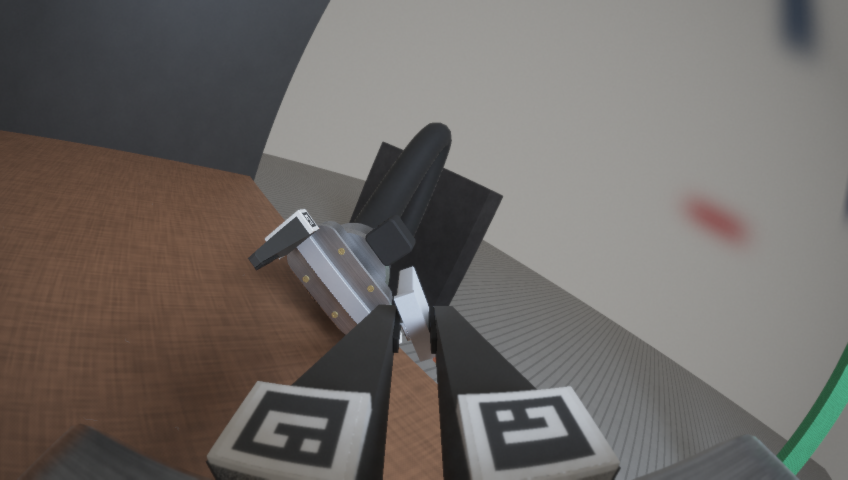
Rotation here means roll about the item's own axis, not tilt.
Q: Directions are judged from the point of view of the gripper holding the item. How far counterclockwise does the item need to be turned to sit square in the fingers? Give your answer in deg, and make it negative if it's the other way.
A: -20.5
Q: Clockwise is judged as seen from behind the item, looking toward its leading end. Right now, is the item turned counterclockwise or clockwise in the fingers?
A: counterclockwise
